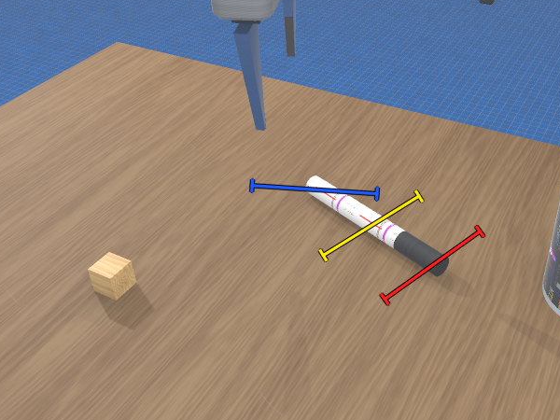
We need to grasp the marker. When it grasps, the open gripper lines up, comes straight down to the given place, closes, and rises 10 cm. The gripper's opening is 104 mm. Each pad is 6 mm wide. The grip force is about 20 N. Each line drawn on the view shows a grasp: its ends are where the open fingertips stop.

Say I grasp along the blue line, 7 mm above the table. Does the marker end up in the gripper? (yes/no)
no
